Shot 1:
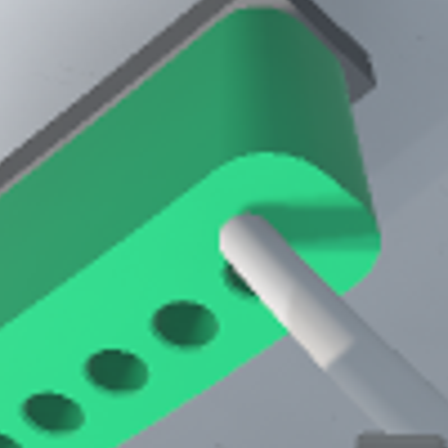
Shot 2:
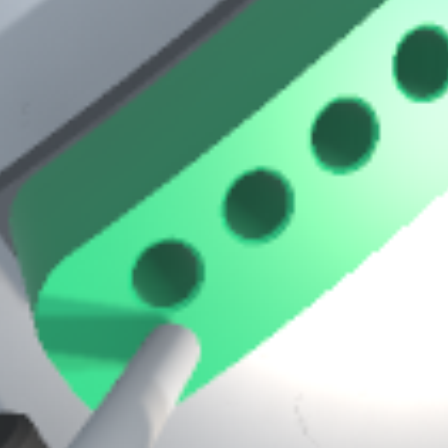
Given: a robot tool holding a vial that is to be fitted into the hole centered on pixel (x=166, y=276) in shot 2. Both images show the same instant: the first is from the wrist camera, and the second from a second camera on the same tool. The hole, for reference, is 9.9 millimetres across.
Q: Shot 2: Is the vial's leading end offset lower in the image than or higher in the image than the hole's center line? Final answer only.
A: lower
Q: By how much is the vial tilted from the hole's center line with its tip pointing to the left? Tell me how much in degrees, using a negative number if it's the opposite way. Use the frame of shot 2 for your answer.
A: -24
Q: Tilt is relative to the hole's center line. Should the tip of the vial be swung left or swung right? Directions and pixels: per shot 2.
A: It should be swung left.
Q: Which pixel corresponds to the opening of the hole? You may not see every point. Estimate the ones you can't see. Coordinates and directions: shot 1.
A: (260, 275)
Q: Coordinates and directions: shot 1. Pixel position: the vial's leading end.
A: (242, 235)
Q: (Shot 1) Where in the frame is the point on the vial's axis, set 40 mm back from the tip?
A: (388, 390)
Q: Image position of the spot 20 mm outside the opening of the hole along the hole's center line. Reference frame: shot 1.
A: (266, 358)
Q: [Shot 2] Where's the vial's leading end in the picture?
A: (172, 348)
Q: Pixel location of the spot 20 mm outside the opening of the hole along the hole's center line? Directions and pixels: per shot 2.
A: (199, 323)
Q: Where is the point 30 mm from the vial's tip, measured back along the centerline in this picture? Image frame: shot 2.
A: (120, 432)
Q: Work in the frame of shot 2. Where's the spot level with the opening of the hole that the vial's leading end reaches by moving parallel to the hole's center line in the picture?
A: (168, 341)
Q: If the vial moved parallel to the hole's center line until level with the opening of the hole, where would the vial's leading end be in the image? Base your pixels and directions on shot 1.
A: (242, 224)
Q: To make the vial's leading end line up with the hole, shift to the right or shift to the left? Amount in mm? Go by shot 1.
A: right, 2 mm
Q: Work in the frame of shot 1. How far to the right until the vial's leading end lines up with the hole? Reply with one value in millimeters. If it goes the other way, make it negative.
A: 2
